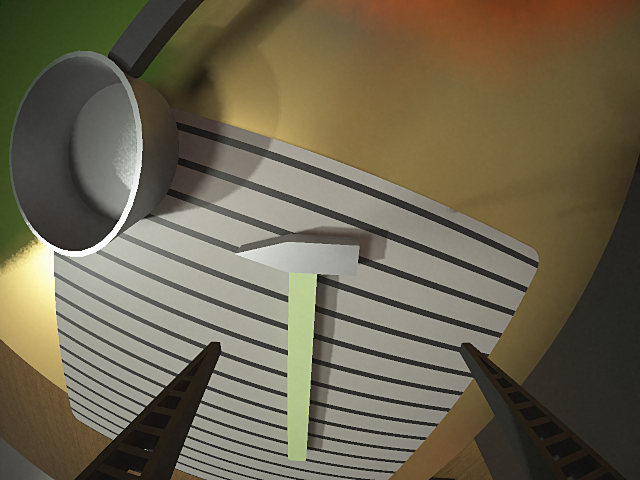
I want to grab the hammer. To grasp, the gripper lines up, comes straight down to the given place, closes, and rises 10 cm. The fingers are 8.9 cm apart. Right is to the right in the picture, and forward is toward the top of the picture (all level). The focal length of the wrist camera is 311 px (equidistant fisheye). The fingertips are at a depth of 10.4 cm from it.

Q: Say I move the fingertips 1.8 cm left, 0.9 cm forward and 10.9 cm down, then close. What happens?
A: It slips out as the fingers close.

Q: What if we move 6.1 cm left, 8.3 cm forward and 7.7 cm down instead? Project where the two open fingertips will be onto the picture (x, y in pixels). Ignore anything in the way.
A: (154, 132) and (305, 125)

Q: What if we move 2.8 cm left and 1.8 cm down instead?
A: (172, 318) and (381, 327)

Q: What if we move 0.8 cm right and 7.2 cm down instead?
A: (270, 274) and (423, 276)

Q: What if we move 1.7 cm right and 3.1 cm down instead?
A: (276, 309) and (467, 308)

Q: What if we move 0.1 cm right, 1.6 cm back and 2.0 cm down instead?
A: (241, 350) and (439, 351)

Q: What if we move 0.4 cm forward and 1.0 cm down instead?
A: (226, 324) and (453, 326)

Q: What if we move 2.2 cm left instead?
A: (167, 341) and (405, 352)

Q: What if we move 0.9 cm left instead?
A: (197, 344) and (437, 349)
